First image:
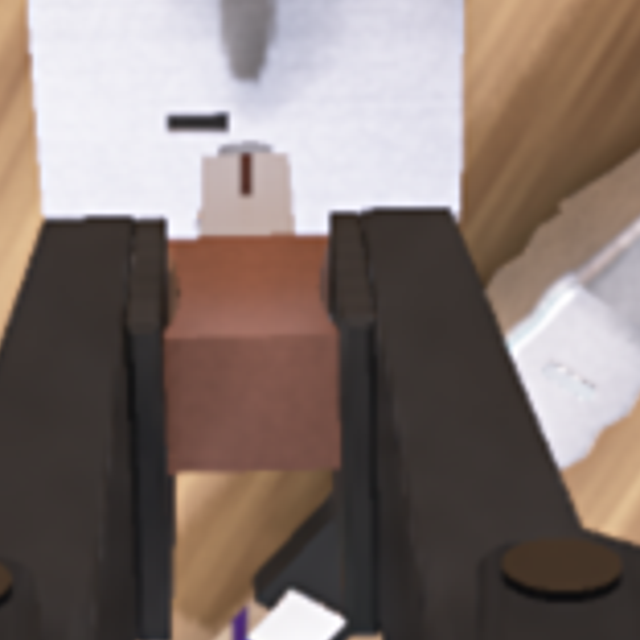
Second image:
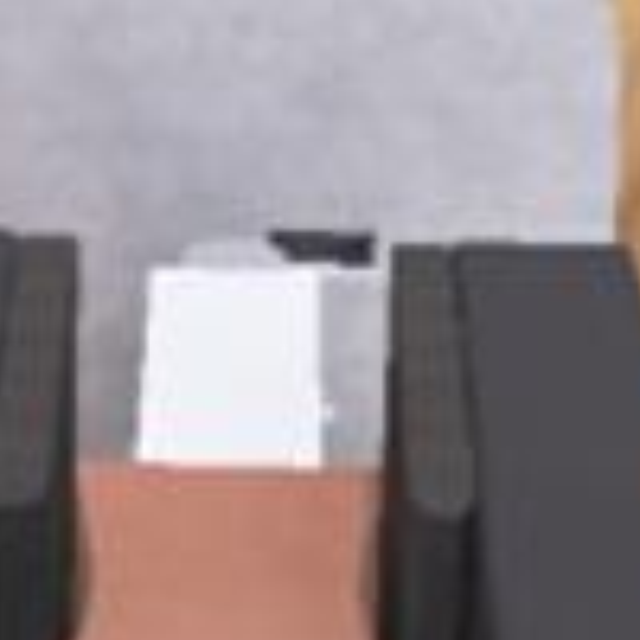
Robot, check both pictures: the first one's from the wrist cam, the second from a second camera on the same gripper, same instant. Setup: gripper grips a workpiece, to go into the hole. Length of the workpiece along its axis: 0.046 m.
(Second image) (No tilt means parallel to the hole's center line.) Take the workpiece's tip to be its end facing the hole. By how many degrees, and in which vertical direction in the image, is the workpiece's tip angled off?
15° up
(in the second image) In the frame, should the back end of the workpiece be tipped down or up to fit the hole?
up
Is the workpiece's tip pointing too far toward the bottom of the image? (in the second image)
No
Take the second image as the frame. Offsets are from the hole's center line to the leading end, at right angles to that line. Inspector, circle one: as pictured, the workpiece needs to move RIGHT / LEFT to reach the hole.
Right
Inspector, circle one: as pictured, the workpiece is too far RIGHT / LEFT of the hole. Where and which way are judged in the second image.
Left
